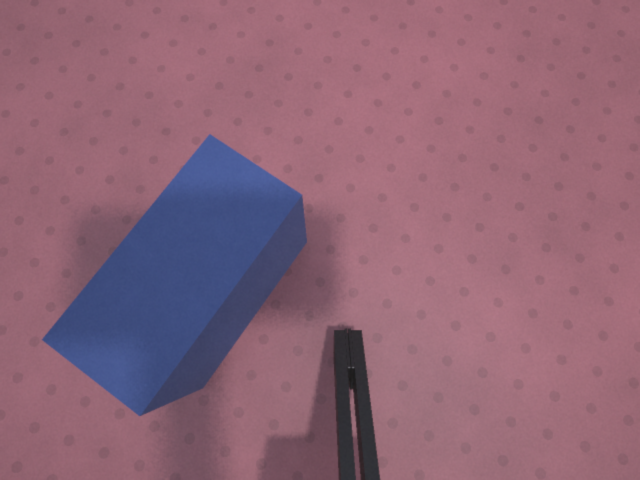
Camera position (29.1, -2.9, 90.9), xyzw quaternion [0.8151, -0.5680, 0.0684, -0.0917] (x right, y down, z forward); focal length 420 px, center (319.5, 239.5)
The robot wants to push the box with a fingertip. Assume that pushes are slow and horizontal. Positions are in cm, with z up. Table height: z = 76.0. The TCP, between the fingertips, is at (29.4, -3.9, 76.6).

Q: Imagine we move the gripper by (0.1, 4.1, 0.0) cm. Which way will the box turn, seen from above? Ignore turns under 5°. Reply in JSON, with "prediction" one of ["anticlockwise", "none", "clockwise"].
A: {"prediction": "none"}

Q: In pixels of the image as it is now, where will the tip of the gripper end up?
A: (234, 293)

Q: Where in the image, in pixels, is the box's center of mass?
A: (206, 279)

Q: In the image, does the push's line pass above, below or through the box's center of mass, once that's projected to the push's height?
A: Through it
